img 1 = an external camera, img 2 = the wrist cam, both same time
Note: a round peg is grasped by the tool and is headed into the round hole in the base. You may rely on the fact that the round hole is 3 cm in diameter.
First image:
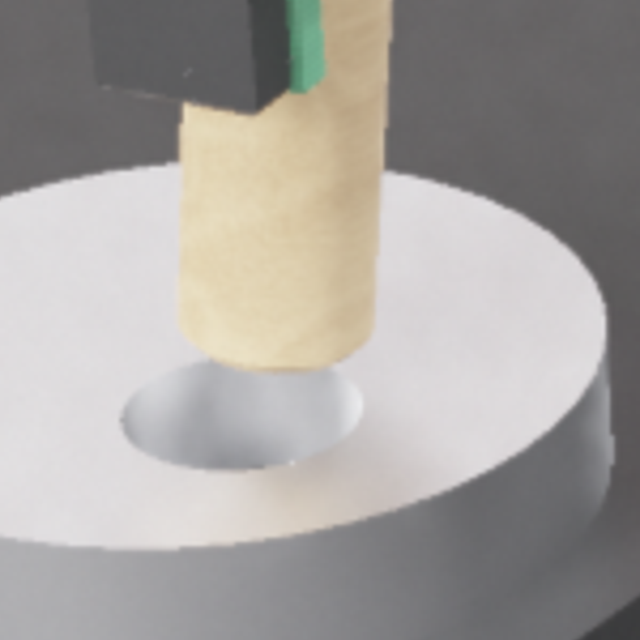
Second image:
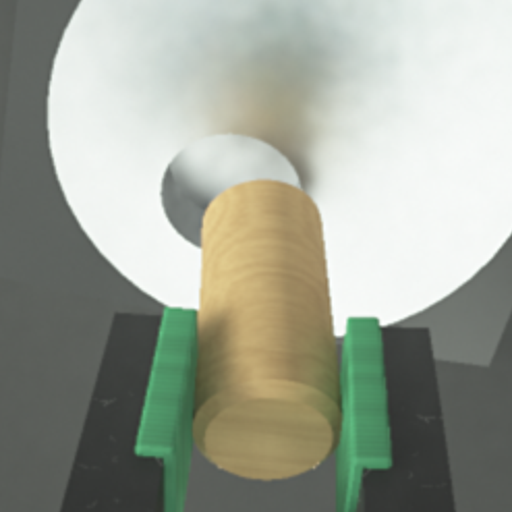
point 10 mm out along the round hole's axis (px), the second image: (227, 222)
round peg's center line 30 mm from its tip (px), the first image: (284, 113)
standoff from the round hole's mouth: 7.4 mm
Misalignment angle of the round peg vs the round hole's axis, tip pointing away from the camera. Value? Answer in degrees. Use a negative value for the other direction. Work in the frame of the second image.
-5
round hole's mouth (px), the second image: (230, 197)
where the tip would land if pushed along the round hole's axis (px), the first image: (279, 388)
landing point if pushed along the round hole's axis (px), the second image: (264, 204)
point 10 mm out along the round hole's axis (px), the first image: (235, 339)
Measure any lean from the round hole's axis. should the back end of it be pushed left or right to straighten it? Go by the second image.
left
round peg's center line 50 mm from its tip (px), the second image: (267, 401)
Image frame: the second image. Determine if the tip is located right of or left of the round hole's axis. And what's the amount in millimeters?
right, 7.2 mm
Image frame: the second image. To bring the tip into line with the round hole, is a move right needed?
no
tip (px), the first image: (275, 336)
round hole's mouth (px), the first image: (241, 412)
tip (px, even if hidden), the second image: (262, 222)
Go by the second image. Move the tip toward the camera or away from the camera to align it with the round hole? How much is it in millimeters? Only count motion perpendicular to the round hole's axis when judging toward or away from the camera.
toward, 0.9 mm
